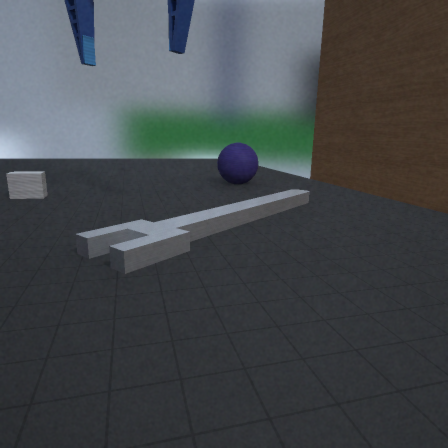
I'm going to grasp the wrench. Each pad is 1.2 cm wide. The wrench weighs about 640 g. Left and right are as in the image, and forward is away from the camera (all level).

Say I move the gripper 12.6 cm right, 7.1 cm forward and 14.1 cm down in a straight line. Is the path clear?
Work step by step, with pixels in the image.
Path of the gripper's tip: (128, 59) to (259, 206)
Height above the table: 13.3 cm to -0.7 cm
After 17.4 cm, a finger hits the wrench at (286, 195).
Answer: No
